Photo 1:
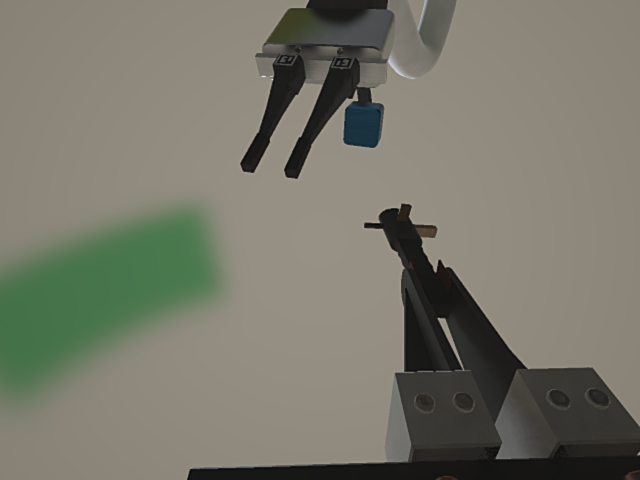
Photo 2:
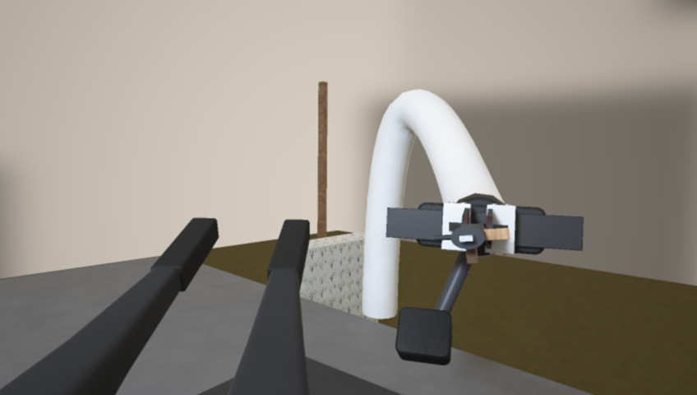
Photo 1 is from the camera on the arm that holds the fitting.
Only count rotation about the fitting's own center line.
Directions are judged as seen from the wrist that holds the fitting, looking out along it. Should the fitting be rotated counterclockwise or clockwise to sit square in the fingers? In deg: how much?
8° counterclockwise
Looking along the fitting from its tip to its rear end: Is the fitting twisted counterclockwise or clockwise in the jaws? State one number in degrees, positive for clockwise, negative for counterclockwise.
-8
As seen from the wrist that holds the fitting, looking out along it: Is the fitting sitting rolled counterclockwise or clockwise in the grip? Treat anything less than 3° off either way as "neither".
Clockwise
